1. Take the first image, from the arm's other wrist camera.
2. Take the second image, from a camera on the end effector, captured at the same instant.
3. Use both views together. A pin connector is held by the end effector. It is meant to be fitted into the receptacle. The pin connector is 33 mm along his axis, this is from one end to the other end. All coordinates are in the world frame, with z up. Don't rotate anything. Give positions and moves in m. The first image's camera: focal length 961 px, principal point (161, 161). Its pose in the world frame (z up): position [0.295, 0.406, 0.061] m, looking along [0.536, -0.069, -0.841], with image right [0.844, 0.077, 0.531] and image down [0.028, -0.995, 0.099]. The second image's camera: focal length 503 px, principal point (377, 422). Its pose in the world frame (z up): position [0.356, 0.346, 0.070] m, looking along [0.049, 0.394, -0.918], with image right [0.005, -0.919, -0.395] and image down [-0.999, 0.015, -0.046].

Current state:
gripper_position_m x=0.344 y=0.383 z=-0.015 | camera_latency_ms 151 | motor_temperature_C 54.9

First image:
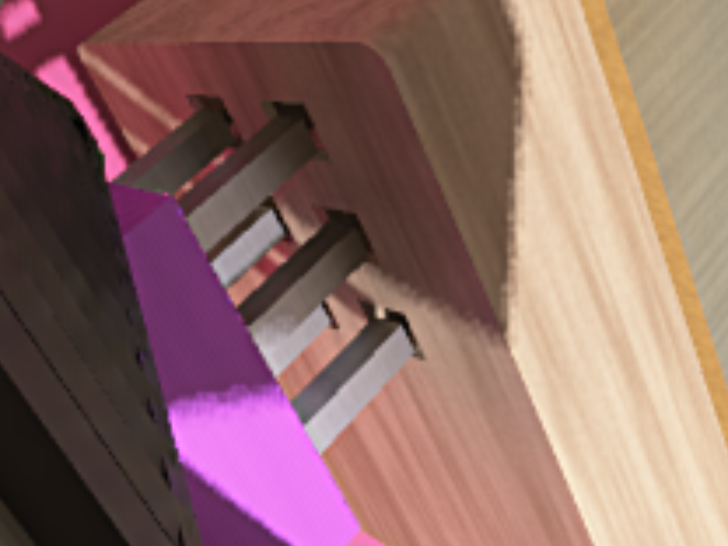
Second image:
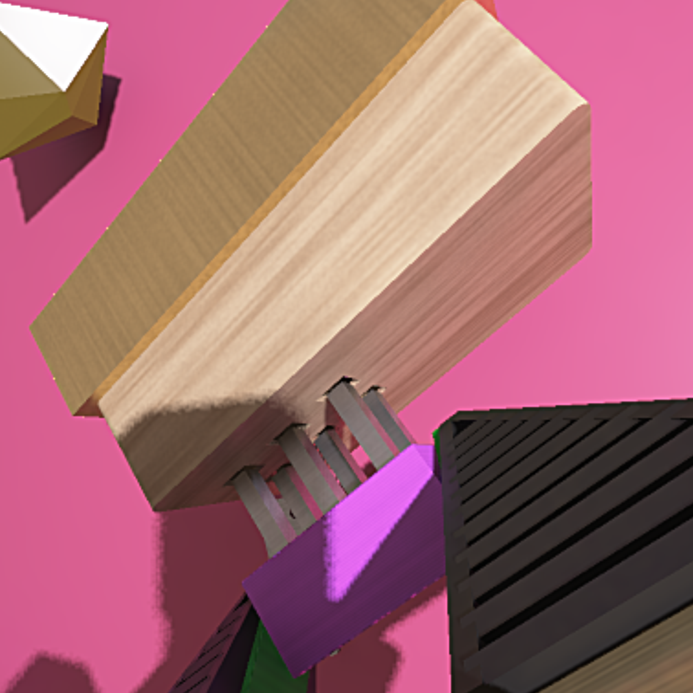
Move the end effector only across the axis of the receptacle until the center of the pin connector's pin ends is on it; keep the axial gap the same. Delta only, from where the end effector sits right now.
x=0.000 y=0.000 z=0.000

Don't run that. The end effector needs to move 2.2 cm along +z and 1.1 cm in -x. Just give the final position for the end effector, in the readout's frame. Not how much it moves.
x=0.333 y=0.383 z=0.007
